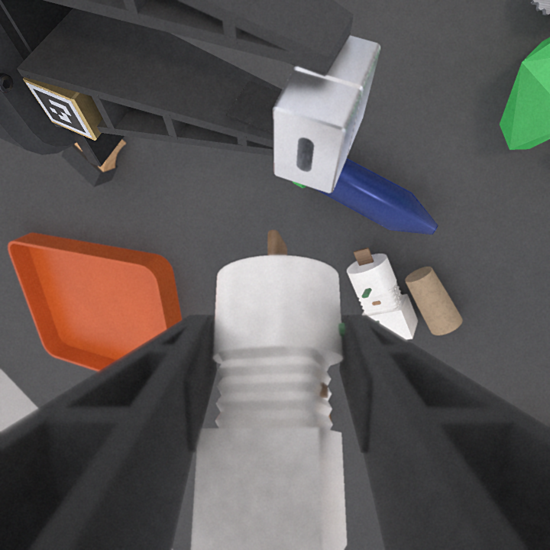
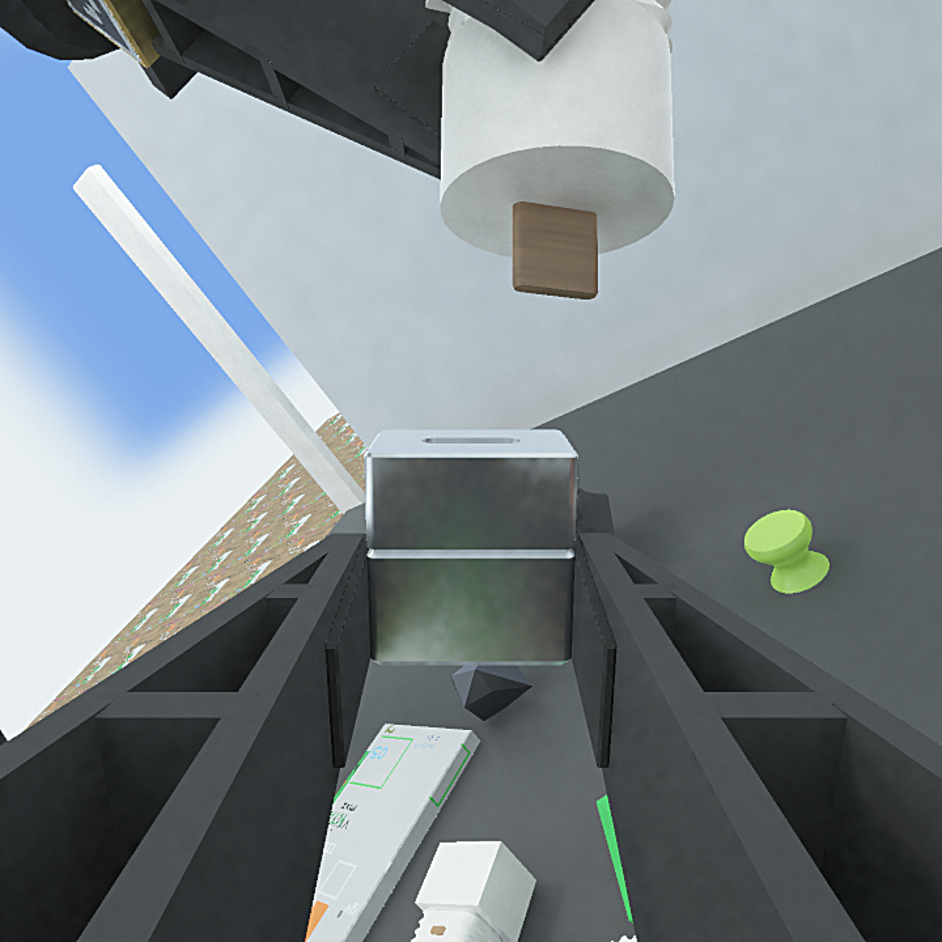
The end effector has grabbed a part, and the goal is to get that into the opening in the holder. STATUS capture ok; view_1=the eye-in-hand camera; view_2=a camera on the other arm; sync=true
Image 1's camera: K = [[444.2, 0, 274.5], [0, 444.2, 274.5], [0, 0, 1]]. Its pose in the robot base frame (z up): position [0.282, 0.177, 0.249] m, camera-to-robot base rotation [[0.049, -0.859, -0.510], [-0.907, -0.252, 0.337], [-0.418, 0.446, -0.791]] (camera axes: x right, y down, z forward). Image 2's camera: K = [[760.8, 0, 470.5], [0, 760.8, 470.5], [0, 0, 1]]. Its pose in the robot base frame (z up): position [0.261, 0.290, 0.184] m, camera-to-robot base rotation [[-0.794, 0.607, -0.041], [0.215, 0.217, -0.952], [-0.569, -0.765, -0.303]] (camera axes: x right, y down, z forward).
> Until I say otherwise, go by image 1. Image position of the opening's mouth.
(304, 155)
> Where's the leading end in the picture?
(277, 239)
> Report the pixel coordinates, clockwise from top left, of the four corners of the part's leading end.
(267, 230), (276, 229), (287, 247), (278, 248)
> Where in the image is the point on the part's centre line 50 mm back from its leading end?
(277, 497)
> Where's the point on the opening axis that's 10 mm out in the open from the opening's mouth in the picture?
(287, 193)
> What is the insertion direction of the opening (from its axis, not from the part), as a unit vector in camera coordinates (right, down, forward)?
[0.37, -0.86, 0.35]
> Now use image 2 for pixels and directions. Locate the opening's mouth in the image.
(471, 440)
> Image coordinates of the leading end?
(555, 292)
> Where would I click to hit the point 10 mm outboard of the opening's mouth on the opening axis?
(471, 349)
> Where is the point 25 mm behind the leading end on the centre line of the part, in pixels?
(554, 79)
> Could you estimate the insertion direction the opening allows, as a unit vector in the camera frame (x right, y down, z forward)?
[0.00, 0.97, 0.22]
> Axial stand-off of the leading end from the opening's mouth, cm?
1.61 cm
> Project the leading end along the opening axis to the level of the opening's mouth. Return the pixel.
(552, 440)
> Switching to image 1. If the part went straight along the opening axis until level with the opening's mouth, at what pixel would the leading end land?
(303, 180)
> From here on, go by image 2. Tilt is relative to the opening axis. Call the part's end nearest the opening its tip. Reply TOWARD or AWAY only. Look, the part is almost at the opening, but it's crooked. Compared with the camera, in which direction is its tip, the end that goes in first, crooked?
TOWARD
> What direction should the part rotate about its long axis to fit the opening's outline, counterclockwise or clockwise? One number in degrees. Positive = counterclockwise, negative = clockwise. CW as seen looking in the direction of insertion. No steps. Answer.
-15
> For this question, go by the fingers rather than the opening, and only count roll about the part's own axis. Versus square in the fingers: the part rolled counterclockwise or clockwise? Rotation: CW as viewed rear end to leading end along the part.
Counterclockwise
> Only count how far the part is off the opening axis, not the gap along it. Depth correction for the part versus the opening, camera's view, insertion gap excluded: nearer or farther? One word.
nearer
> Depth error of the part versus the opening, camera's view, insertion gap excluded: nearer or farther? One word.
farther
